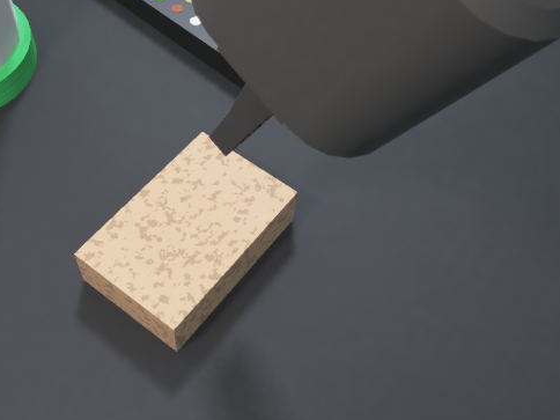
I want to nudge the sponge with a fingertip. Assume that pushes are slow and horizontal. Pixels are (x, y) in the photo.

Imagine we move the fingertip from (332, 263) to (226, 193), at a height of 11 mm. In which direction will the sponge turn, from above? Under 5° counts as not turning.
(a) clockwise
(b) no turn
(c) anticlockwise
c
